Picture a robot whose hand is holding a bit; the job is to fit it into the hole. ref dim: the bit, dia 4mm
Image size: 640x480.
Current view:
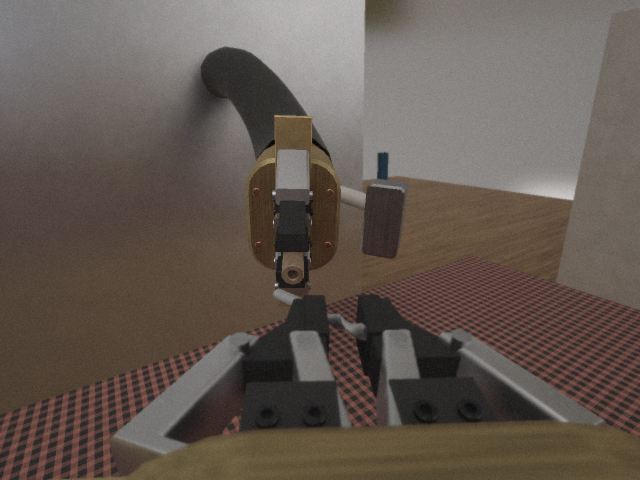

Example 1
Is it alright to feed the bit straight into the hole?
Not yet. Tilt the bit's rear end 27° left and 22° to the far side, pivoting on its leading end. Shift the bit 5.5 mm right and 2.0 mm to the far side. Then guide it straight in.
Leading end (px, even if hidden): (277, 293)
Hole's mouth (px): (292, 275)
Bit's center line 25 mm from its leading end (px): (312, 309)
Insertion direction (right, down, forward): [-0.06, -0.41, 0.91]
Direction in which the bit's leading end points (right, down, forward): [-0.54, -0.06, 0.84]
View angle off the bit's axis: 28°
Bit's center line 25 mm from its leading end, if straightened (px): (273, 338)
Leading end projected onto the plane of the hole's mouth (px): (280, 270)
